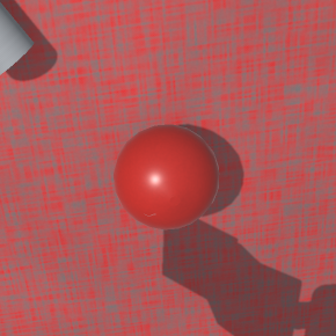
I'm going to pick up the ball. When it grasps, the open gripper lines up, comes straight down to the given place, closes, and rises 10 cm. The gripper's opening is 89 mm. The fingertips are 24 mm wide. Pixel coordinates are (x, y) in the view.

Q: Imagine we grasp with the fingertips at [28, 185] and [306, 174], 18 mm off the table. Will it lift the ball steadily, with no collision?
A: Yes.
